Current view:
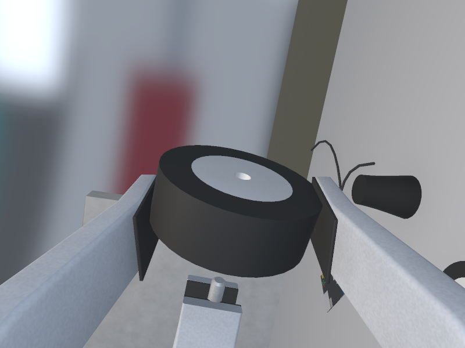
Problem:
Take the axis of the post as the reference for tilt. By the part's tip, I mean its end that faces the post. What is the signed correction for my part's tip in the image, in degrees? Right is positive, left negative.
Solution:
2°
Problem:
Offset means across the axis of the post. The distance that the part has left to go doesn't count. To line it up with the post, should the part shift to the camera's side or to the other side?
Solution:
the camera's side
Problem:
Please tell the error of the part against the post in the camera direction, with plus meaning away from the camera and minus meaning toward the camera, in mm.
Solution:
+1 mm
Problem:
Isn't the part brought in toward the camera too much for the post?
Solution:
No
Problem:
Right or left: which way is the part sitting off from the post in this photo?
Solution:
left
